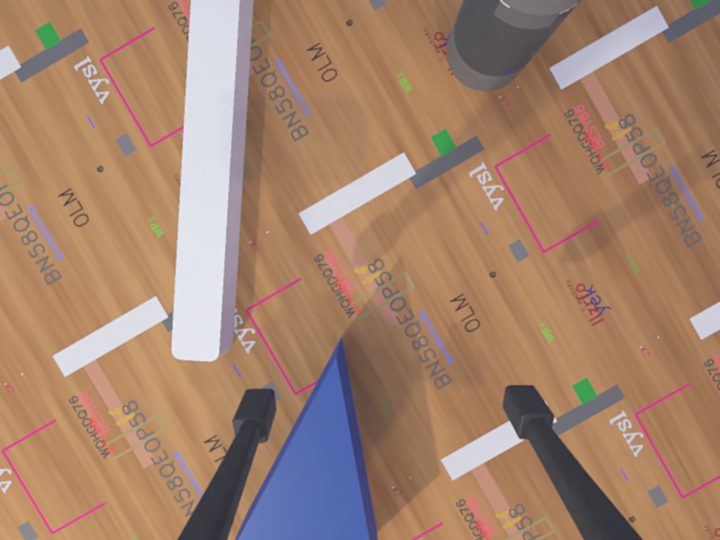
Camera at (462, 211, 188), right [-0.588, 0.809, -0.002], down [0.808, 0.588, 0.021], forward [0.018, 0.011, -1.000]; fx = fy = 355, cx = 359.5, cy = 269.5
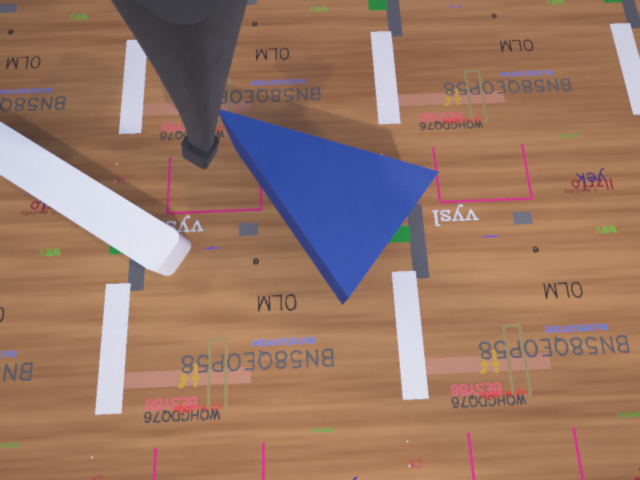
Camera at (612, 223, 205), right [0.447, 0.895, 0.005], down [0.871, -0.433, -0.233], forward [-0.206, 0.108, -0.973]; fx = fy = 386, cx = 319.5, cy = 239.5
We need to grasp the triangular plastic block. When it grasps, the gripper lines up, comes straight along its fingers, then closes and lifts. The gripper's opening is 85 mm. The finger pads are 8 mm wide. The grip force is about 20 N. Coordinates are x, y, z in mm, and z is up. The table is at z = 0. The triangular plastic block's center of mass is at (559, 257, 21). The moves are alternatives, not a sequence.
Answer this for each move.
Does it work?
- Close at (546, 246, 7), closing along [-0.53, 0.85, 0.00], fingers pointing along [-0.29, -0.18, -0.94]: Yes.
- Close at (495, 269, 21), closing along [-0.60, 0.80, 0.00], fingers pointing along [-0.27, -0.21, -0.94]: No.
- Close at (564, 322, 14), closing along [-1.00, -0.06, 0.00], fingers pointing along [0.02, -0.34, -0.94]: No.
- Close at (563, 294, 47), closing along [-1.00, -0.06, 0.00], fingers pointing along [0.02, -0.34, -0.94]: No.
